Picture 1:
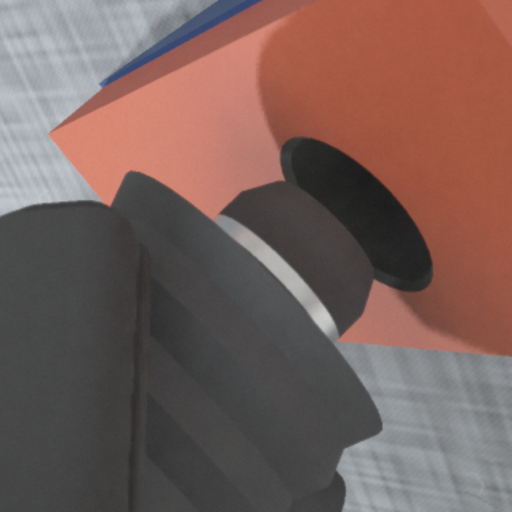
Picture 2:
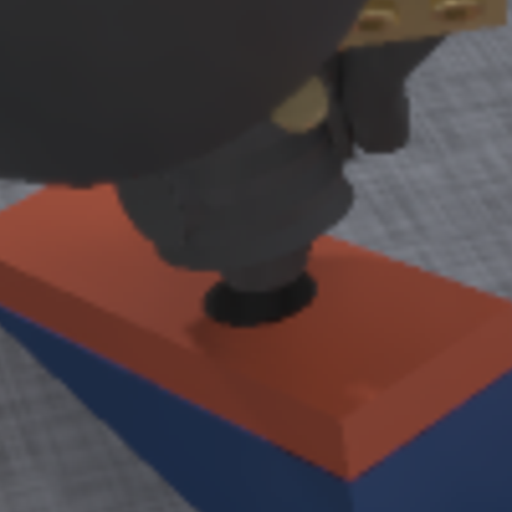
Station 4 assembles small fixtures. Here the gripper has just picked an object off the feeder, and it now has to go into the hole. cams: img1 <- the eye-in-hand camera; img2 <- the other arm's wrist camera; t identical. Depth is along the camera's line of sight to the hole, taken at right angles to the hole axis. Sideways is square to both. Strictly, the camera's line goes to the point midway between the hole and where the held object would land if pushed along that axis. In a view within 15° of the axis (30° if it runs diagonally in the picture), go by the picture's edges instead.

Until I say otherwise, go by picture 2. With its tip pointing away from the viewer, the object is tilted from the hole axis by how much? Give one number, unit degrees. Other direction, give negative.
-3.5

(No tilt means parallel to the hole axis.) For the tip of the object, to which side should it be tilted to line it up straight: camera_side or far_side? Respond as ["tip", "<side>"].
["tip", "far_side"]

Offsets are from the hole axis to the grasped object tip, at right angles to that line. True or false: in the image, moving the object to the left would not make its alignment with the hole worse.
True

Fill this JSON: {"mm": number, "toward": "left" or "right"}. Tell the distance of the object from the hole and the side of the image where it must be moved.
{"mm": 1.7, "toward": "left"}

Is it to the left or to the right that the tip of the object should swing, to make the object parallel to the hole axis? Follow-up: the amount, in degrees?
5.9° left

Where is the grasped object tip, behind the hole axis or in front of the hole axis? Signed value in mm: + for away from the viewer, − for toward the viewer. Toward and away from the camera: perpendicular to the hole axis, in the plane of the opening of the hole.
-0.3

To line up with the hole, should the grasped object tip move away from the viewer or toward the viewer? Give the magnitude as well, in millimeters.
0.3 mm away
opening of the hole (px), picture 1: [353, 216]
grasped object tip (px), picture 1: [323, 231]
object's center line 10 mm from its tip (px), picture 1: [231, 321]
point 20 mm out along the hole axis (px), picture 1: [173, 389]
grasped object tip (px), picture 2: [268, 272]
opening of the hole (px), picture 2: [259, 295]
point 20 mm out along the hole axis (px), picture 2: [236, 161]
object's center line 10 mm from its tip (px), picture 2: [249, 205]
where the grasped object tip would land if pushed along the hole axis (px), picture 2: [272, 294]
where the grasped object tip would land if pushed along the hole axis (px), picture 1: [352, 203]

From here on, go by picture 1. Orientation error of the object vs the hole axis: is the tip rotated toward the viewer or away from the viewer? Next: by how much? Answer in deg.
6.8° toward

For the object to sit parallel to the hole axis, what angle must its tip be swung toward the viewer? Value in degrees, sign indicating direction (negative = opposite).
-6.8

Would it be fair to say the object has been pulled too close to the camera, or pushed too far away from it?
pulled

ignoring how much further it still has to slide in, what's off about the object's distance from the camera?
it's too close

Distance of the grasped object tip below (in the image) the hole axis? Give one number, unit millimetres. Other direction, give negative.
-0.8
